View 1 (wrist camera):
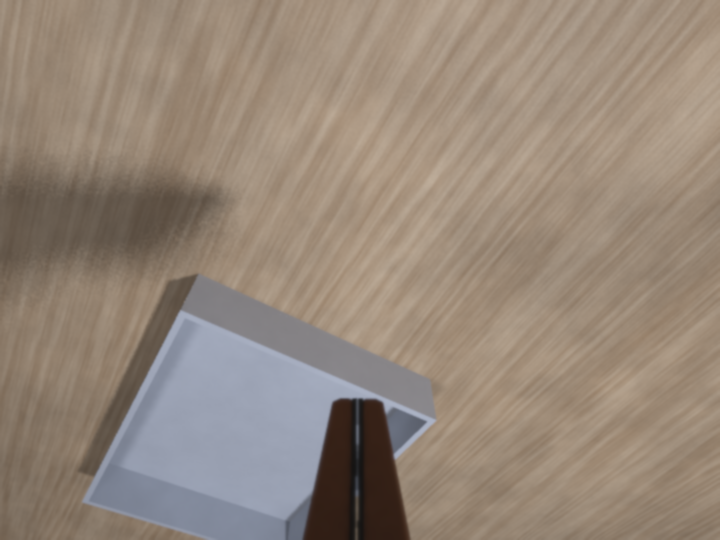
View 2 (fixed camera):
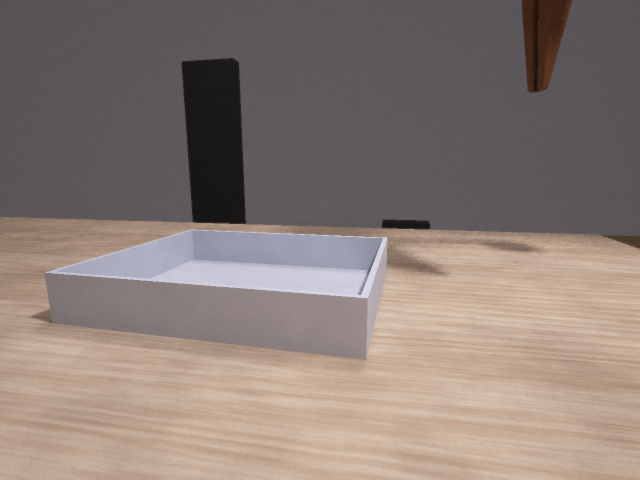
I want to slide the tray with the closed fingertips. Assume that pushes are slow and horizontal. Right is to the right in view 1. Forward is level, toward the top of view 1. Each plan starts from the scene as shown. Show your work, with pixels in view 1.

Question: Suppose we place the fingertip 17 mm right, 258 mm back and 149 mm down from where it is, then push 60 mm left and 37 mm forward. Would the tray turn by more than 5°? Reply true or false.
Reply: Center of mass: [252, 433]
Path: [380, 478] to [302, 449]
Looking along the push, its line passes 2 mm left of the center of mass.
That leaves almost no lever to turn it.
Answer: false

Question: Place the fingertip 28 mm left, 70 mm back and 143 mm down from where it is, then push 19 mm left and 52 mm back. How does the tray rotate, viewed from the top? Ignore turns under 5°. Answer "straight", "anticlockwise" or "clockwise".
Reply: Center of mass: [252, 433]
Path: [311, 295] to [286, 359]
Looking along the push, its line passes 4 mm left of the center of mass.
That leaves almost no lever to turn it.
Answer: straight

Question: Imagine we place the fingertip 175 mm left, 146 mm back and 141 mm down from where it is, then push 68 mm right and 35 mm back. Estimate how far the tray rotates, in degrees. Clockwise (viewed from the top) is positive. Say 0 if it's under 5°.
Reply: Center of mass: [252, 433]
Path: [99, 387] to [209, 422]
Looking along the push, its line passes 2 mm left of the center of mass.
That leaves almost no lever to turn it.
Answer: 0

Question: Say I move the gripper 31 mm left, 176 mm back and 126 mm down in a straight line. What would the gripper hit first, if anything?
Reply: Path of the gripper's tip: [357, 402] to [313, 436]
Height above the table: 155 mm to 29 mm
Nothing is in the way.
Answer: Nothing

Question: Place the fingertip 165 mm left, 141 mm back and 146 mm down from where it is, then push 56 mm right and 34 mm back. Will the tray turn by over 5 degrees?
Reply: Center of mass: [252, 433]
Path: [115, 377] to [207, 411]
Looking along the push, its line passes 4 mm left of the center of mass.
That leaves almost no lever to turn it.
Answer: No.

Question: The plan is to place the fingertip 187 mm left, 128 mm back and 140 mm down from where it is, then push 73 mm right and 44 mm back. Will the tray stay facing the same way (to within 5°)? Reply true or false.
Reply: Center of mass: [252, 433]
Path: [71, 370] to [196, 415]
Looking along the push, its line passes 4 mm left of the center of mass.
That leaves almost no lever to turn it.
Answer: true

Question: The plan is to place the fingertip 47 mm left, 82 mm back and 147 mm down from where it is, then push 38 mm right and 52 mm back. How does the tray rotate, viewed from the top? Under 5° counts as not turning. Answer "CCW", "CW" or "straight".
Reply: Center of mass: [252, 433]
Path: [282, 307] to [345, 369]
Looking along the push, its line passes 94 mm left of the center of mass.
Pushing on the left turns it clockwise.
Answer: CW

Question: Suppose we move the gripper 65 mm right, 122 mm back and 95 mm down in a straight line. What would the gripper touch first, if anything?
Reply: Path of the gripper's tip: [357, 402] to [474, 420]
Height above the table: 155 mm to 60 mm
Nothing is in the way.
Answer: Nothing
